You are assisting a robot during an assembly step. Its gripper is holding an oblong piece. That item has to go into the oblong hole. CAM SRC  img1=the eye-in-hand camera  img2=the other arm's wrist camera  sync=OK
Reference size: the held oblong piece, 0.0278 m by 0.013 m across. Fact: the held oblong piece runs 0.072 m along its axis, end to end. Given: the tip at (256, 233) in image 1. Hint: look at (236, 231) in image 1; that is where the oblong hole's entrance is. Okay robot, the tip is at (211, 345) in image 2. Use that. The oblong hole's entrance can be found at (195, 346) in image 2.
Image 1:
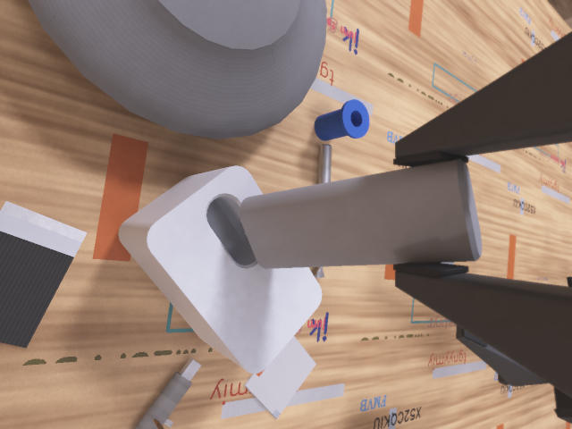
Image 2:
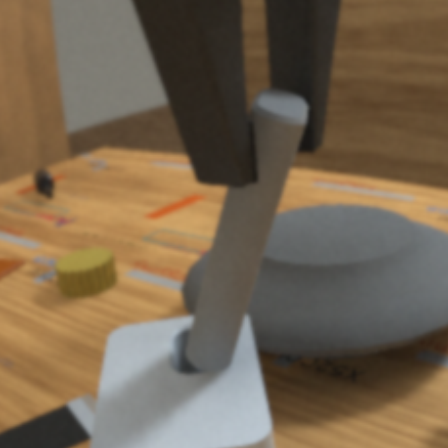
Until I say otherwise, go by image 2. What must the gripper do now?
Swing the oblong piece's rear end 19.4° left and 7.9° to the far side, pivoting on its tip. Twist it 10.4° counterclockwise, as seen from its rear end. Shift the oblong piece 4.8 mm left and 4.9 mm to the far side. Then slide it straight in.

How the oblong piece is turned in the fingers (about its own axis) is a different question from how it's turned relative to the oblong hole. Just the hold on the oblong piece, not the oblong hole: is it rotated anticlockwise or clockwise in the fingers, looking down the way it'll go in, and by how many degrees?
Anticlockwise, 25.3°
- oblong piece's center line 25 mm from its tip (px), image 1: (315, 227)
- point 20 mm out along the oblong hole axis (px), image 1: (266, 234)
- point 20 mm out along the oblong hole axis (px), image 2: (184, 284)
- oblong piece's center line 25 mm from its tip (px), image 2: (232, 269)
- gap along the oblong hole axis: 2.4 mm
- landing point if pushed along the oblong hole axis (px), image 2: (212, 352)
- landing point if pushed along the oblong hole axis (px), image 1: (253, 233)

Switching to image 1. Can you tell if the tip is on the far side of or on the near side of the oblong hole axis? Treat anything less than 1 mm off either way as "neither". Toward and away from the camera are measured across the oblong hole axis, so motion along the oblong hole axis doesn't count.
far side
